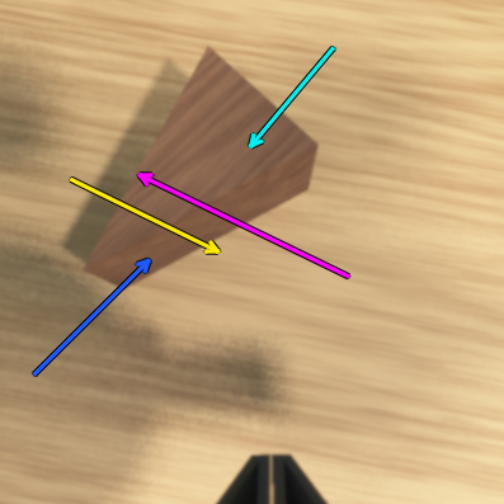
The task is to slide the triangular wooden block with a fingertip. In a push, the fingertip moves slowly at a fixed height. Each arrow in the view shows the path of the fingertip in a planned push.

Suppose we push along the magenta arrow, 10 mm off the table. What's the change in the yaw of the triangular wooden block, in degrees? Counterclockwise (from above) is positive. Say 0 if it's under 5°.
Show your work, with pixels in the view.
The push goes from (348, 276) to (140, 175).
In the view, it goes mostly left.
The center of mass is at (212, 175). Projected to the push's height, it's at (216, 186).
The push's line passes below the center of mass.
Pushing left, below the center of mass, turns it clockwise.
Answer: -42
